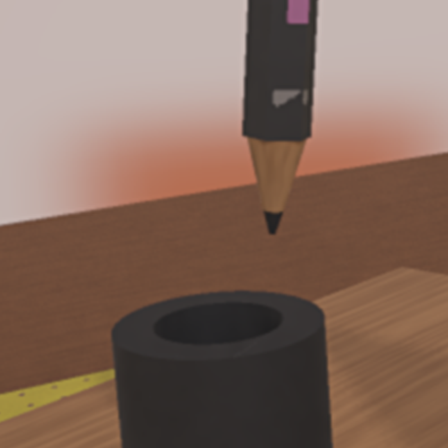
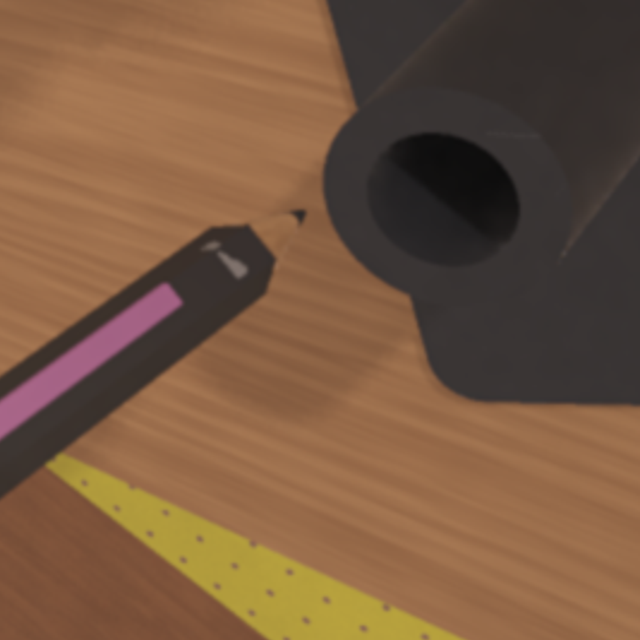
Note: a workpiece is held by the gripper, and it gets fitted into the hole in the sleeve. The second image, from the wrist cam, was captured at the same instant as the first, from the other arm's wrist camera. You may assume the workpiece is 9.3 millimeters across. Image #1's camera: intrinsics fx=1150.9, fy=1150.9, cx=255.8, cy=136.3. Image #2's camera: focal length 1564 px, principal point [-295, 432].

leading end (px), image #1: [272, 233]
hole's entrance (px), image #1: [218, 322]
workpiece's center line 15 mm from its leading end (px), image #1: [277, 121]
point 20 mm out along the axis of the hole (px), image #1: [206, 166]
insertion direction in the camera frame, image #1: [0.07, 0.99, 0.16]
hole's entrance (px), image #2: [440, 200]
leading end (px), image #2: [302, 212]
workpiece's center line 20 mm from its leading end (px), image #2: [202, 287]
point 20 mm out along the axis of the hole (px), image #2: [359, 293]
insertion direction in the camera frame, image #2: [0.66, -0.55, 0.51]
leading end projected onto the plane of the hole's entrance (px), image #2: [338, 175]
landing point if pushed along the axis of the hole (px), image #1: [276, 297]
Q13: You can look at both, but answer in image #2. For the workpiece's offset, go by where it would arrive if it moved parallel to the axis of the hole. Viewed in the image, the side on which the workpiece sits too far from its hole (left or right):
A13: Left
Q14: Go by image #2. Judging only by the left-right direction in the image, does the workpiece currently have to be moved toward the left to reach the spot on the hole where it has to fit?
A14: No
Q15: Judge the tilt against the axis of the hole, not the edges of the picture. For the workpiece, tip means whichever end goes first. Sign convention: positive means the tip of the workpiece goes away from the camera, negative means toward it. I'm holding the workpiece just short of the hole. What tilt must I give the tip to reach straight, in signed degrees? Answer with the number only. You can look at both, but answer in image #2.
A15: -2
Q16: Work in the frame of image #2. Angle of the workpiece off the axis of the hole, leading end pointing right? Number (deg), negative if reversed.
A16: 6
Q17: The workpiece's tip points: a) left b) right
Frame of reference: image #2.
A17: b
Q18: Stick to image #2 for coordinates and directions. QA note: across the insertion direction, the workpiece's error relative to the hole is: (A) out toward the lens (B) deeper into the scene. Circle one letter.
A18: B
